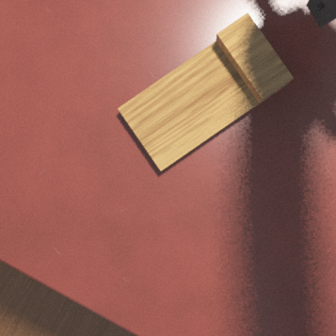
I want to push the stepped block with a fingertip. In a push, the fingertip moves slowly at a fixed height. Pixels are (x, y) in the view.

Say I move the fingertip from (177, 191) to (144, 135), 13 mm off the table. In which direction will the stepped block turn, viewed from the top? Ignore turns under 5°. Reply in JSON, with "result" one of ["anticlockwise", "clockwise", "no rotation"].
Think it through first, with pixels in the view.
In the view, it goes mostly up.
The center of mass is at (215, 87).
The push's line passes left of the center of mass.
Pushing up, left of the center of mass, turns it clockwise.
Answer: {"result": "clockwise"}
